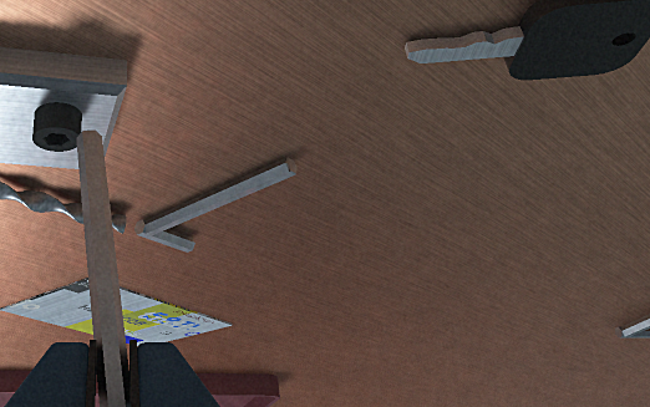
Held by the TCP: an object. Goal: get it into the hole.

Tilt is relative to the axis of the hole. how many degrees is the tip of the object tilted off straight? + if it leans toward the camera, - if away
-6°
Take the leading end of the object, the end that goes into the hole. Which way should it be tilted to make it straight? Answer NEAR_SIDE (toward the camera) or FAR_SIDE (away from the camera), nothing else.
NEAR_SIDE
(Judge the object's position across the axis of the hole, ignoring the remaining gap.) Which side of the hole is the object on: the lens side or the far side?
the lens side
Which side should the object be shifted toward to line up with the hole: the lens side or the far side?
the far side
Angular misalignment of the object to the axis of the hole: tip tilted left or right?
Left
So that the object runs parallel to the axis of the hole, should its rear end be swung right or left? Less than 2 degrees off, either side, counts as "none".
Left
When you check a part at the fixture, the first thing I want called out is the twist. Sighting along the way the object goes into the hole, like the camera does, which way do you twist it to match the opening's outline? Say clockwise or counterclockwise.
clockwise
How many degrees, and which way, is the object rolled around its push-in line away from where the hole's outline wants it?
9° counterclockwise.
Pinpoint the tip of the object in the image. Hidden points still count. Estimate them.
[89, 136]
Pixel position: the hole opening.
[56, 139]
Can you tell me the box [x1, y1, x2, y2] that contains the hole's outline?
[44, 133, 69, 145]
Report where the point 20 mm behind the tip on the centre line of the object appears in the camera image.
[98, 227]
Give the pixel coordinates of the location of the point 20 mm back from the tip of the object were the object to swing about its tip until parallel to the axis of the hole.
[85, 233]
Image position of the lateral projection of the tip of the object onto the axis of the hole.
[55, 156]
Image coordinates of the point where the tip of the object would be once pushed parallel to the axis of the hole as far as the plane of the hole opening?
[89, 119]
